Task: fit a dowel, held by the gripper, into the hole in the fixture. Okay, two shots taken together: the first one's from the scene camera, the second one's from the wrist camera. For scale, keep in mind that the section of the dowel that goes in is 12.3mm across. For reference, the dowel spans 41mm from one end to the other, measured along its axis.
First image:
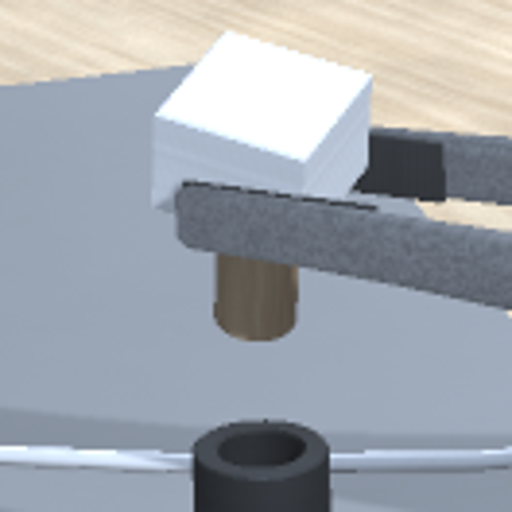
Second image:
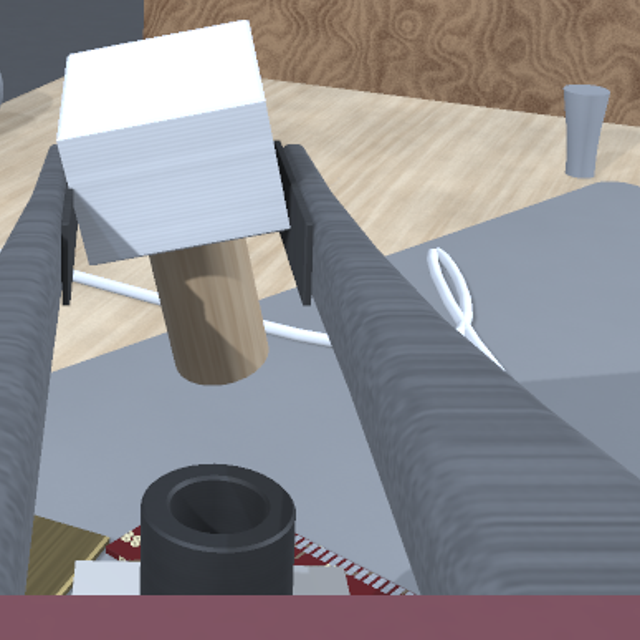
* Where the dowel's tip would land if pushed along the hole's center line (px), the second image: (218, 503)

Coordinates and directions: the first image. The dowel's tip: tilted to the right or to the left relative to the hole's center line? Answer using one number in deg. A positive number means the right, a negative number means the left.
-3

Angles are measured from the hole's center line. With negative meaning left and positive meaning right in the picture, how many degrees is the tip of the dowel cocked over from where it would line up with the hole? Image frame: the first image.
-3°
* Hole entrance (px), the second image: (218, 503)
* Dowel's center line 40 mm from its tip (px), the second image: (159, 79)
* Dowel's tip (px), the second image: (221, 354)
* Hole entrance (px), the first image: (260, 447)

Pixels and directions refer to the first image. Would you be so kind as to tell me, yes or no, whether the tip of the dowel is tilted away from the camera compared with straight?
Yes
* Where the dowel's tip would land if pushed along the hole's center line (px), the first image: (260, 447)

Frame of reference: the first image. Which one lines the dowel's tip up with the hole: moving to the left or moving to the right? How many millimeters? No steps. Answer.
0.0 mm
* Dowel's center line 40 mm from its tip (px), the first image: (263, 96)
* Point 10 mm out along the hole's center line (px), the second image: (219, 435)
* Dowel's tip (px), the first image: (255, 315)

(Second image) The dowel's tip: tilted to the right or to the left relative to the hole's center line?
Right

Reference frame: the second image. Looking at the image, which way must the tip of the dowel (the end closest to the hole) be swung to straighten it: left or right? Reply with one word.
left
